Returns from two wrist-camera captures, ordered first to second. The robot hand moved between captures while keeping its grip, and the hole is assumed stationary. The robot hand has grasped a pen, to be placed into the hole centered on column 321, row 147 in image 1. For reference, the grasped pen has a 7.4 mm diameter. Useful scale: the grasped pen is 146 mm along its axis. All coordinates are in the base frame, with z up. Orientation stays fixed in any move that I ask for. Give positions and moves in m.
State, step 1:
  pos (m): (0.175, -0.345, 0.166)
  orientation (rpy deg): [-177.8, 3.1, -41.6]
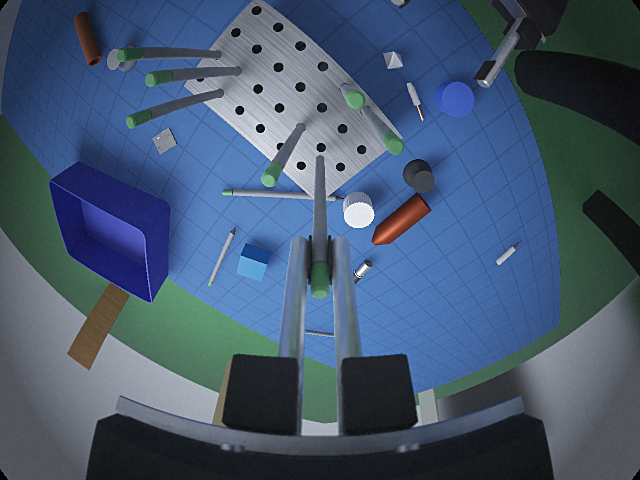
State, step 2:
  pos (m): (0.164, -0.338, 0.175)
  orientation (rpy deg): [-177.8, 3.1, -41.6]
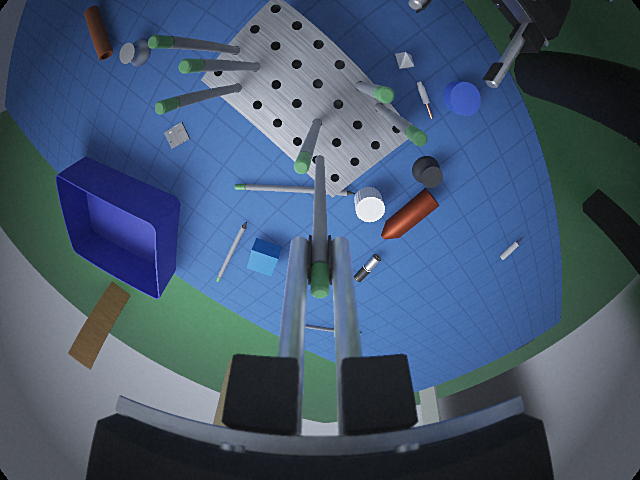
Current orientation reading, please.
[-177.8, 3.1, -41.6]
